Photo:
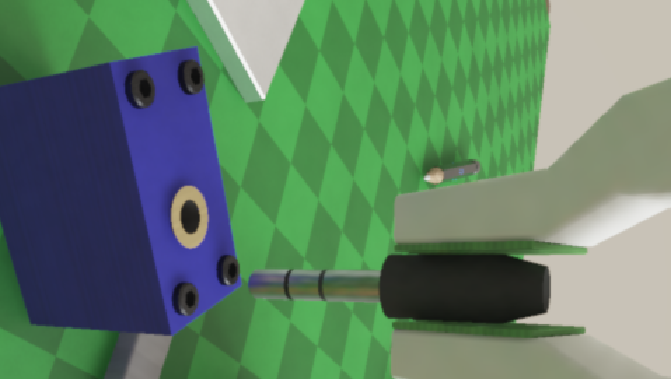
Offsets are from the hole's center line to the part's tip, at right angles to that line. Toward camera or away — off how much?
16.9 mm away from the camera.

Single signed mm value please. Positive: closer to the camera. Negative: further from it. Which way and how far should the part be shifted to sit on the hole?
16.9

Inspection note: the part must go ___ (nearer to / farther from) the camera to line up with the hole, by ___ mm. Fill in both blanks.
Nearer to, 16.9 mm

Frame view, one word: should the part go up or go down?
up
